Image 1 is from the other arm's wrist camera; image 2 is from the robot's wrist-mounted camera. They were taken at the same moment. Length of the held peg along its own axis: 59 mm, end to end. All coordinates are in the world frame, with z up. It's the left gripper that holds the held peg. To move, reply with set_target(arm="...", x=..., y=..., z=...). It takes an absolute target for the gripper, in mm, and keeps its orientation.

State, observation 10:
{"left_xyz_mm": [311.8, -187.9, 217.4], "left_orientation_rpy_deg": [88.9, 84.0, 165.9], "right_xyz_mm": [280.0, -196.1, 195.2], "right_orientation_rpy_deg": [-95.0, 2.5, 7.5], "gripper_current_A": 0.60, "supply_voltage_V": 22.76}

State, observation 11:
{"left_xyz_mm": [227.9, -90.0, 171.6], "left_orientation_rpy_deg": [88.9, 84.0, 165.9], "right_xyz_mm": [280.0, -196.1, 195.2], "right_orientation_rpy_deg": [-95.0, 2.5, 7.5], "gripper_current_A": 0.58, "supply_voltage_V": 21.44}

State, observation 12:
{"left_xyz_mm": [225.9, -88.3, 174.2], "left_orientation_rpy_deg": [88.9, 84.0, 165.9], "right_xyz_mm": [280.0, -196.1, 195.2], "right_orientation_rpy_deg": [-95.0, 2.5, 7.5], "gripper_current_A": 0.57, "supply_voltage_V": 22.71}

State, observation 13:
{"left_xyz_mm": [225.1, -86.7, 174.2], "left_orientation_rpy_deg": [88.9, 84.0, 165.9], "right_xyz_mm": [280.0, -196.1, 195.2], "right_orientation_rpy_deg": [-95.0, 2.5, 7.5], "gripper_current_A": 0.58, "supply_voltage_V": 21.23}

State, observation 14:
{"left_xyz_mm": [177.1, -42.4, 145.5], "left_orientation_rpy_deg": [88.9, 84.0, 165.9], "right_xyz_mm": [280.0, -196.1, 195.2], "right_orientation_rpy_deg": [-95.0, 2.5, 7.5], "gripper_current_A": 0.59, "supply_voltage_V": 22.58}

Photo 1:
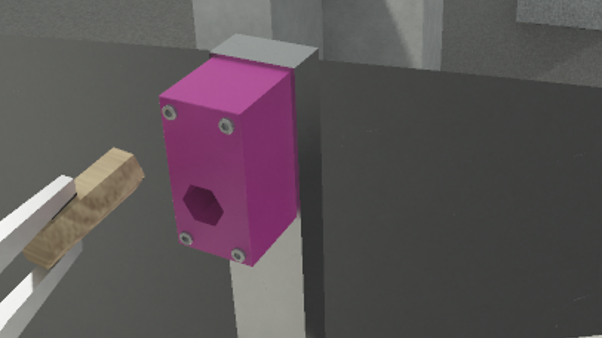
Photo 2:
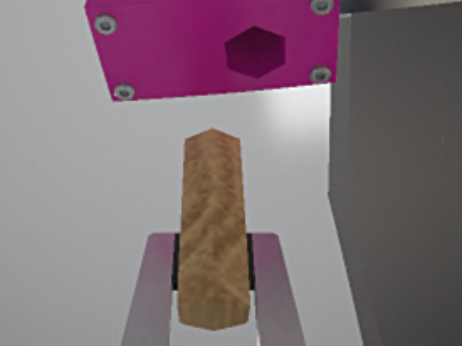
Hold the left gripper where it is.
set_target(arm="left", x=177.1, y=-42.4, z=145.5)
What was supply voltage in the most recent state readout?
22.58 V
